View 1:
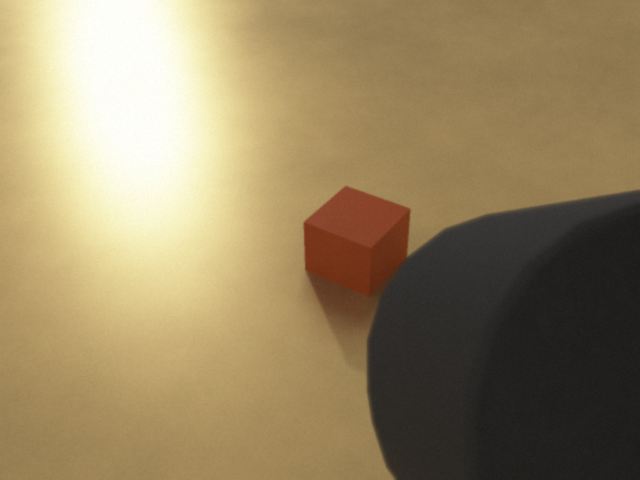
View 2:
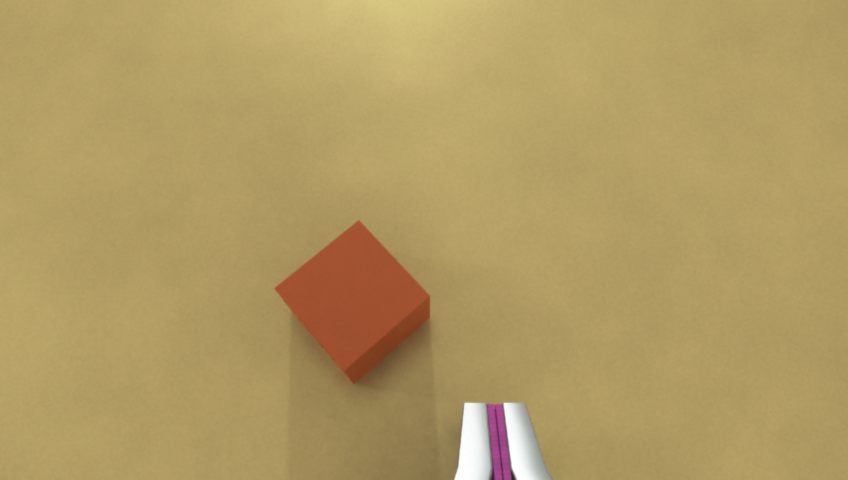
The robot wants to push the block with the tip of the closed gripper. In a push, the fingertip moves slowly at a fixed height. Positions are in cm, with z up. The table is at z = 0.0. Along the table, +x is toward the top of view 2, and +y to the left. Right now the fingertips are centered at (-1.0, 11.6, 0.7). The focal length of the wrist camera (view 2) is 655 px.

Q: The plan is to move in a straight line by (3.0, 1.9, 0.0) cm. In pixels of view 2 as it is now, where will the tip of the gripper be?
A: (405, 296)

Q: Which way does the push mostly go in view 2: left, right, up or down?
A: up

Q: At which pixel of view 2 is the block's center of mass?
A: (356, 303)

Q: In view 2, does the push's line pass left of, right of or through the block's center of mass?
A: Right of it

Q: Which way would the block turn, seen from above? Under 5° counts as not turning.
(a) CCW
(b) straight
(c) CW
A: a
